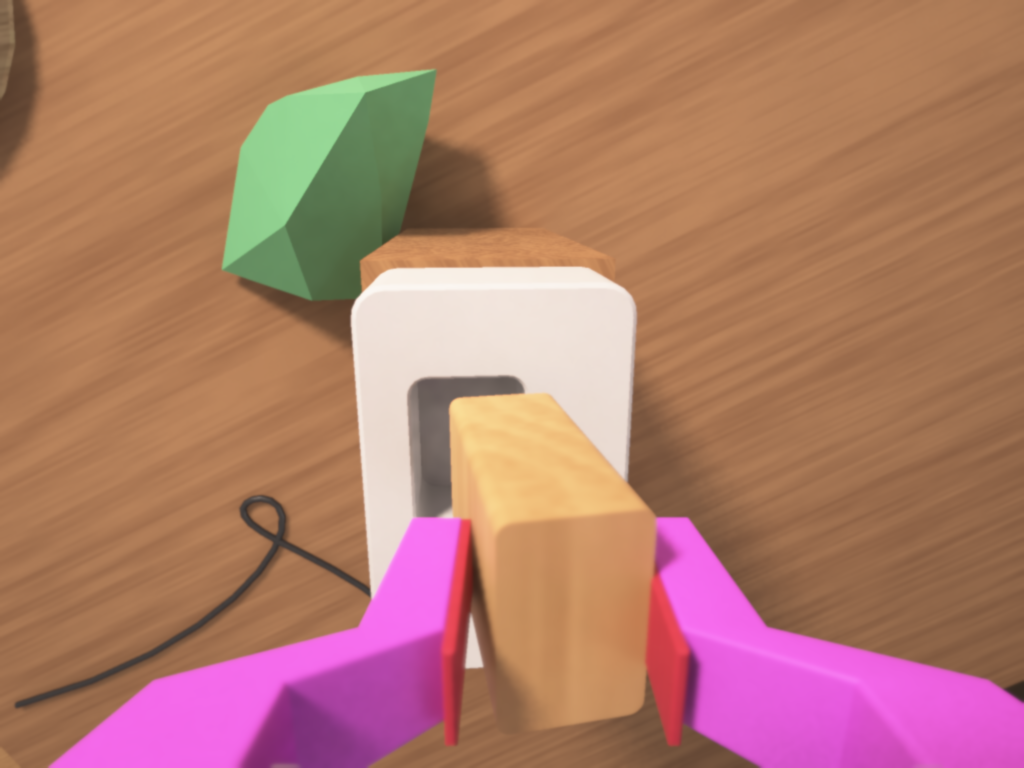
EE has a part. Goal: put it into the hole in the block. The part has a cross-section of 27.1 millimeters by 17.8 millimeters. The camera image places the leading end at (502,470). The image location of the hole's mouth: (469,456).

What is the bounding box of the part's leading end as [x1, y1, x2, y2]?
[449, 392, 554, 544]
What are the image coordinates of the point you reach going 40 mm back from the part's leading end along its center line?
(569,614)
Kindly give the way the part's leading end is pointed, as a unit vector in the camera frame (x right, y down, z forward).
[-0.20, -0.28, 0.94]
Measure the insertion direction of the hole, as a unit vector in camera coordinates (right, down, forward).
[-0.08, -0.29, 0.95]
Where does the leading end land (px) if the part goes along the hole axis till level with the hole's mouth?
(499,450)
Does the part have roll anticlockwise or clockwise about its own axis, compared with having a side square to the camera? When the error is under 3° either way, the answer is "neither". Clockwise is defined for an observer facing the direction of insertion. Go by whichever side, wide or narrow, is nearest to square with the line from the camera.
Clockwise
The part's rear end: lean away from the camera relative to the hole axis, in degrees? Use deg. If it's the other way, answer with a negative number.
1
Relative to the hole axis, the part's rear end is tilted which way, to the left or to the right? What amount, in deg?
Right, 7°
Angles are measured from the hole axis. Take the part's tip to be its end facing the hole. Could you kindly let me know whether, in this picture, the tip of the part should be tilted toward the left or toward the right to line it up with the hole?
The tip should be tilted toward the right.
